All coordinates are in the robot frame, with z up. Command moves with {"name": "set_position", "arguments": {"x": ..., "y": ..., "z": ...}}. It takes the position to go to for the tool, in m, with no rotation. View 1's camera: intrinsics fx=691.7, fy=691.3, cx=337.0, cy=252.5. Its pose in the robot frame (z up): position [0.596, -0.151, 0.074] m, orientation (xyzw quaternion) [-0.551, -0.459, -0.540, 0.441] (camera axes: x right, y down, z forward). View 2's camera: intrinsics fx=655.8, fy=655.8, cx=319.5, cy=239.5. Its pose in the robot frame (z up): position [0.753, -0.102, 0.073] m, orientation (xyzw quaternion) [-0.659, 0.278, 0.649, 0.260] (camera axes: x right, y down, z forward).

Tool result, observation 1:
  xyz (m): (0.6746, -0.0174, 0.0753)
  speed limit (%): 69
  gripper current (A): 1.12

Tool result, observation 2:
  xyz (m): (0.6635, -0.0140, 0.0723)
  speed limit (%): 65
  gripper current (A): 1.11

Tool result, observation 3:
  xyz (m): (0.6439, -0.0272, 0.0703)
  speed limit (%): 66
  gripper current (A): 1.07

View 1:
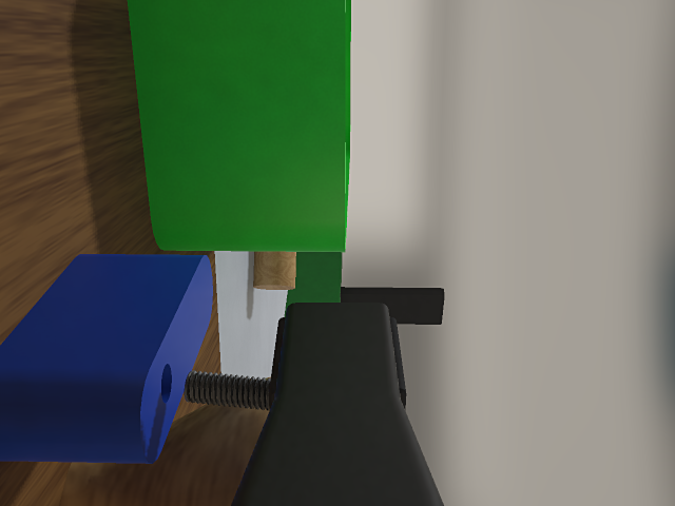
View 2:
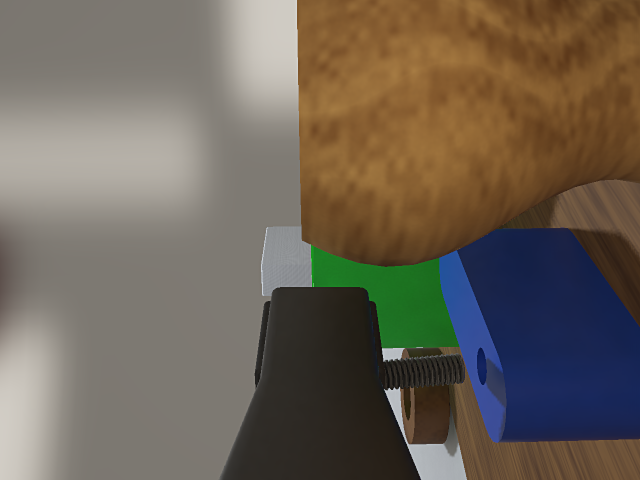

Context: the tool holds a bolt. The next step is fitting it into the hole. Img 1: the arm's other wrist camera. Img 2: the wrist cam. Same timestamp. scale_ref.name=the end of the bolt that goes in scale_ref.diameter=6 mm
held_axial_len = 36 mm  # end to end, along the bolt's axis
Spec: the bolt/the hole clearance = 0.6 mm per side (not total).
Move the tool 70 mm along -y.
{"name": "set_position", "arguments": {"x": 0.6439, "y": -0.0972, "z": 0.0703}}
